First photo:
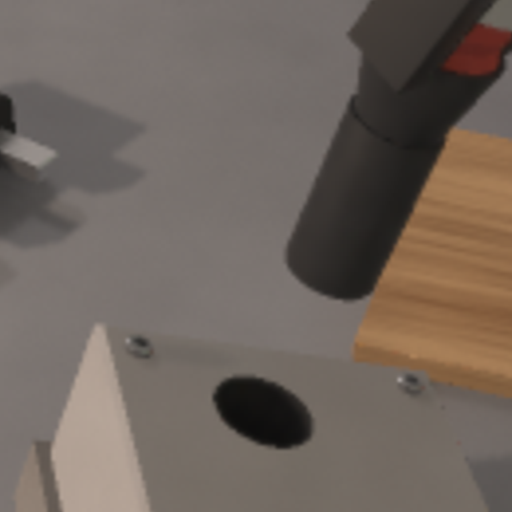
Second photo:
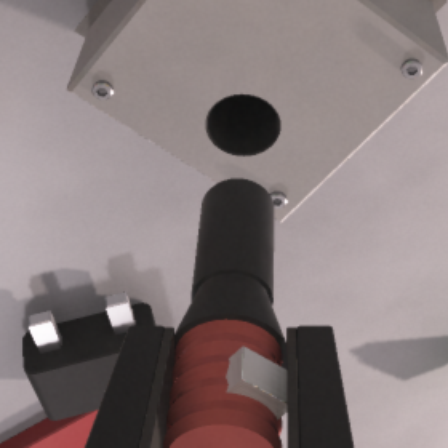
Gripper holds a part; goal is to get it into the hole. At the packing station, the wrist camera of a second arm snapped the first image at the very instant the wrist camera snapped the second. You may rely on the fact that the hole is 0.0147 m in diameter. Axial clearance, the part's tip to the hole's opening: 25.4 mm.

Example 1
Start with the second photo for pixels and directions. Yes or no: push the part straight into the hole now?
Yes. It's lined up and straight, so guide it straight in.
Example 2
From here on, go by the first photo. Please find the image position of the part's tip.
(328, 271)
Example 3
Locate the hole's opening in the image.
(264, 411)
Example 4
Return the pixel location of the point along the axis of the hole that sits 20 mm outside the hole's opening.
(314, 302)
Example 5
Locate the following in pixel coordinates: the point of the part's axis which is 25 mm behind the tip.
(403, 109)
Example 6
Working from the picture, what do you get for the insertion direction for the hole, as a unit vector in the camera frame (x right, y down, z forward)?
[-0.34, 0.68, 0.66]
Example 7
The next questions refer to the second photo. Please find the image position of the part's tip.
(238, 205)
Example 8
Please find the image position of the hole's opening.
(243, 125)
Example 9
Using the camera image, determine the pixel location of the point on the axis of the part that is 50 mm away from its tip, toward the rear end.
(223, 444)
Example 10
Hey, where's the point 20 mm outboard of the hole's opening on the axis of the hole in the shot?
(239, 187)
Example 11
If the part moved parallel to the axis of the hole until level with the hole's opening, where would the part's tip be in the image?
(243, 125)
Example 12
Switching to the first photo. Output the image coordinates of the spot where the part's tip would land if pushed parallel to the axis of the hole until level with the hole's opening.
(264, 411)
